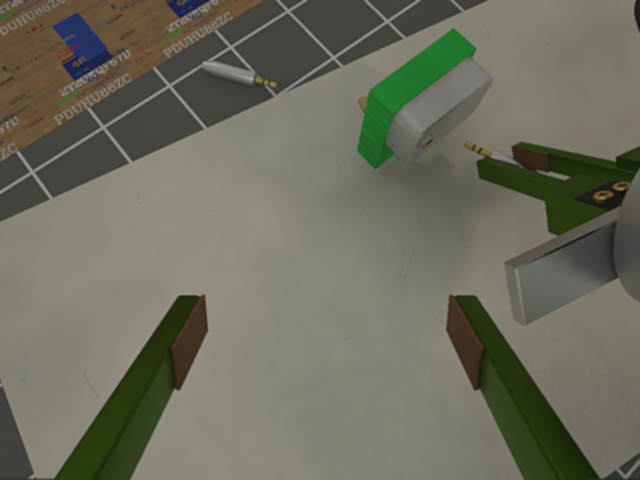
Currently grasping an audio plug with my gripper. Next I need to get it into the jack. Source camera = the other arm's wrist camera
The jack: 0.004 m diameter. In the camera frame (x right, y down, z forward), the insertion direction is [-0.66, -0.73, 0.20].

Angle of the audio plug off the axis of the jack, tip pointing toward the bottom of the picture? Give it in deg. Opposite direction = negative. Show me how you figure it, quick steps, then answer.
Tip at [465, 143]
10 mm back along its center line: [483, 152]
If it were straight, that would be at [479, 157]
The difference has a component of 5.8 px toward the top of the picture
At about 2.11 px/mm, that's 5.8 / 2.11 = 2.7 mm
Its rear end leans asin(2.7 / 10) = 16° that way, so its tip points toward the bottom of the picture
Final answer: 16
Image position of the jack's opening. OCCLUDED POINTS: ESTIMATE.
[428, 142]
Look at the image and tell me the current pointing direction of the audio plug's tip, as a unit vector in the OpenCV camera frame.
[-0.84, -0.50, 0.22]
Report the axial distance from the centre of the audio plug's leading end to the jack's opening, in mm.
11.6
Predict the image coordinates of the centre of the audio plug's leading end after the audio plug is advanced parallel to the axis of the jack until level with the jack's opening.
[449, 127]
